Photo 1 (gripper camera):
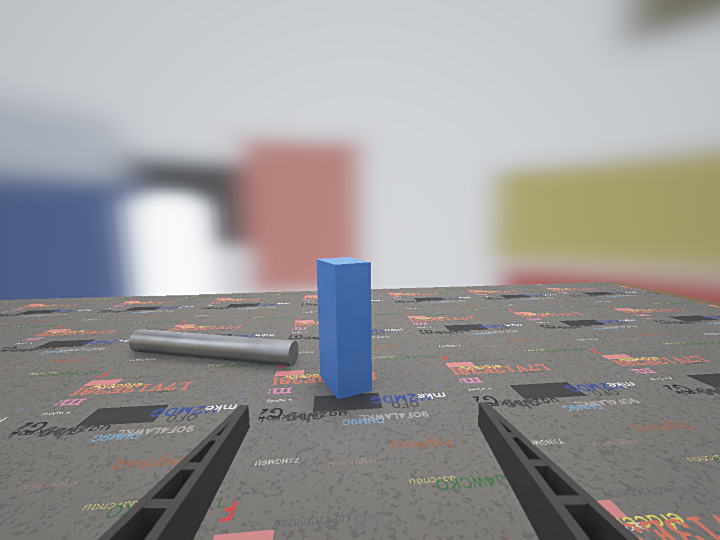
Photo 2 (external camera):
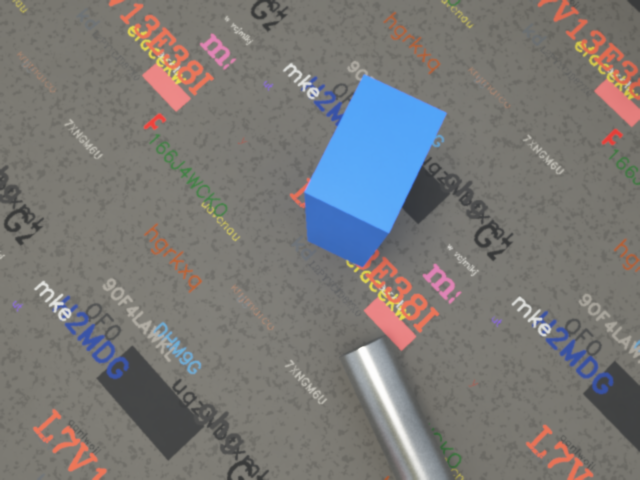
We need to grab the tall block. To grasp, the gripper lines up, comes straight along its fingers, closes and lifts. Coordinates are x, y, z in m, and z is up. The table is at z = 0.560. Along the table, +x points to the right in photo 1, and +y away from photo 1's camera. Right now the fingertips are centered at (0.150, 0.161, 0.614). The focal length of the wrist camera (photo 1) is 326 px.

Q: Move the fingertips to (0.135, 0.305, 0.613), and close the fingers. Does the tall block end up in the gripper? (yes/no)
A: yes

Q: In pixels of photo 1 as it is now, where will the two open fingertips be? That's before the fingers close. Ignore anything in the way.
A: (287, 321) and (402, 320)

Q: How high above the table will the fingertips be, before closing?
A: 0.053 m

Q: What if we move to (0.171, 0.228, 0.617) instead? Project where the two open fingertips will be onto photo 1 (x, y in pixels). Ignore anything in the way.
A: (316, 350) and (473, 348)

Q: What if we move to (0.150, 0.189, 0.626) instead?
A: (265, 362) and (460, 360)

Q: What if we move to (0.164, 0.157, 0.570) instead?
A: (283, 511) and (509, 509)

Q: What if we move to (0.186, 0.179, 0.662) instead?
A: (331, 297) and (545, 295)

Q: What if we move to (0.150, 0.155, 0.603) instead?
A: (245, 448) and (482, 445)

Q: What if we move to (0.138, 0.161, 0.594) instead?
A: (224, 455) and (449, 453)

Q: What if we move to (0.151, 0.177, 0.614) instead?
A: (261, 397) and (468, 395)
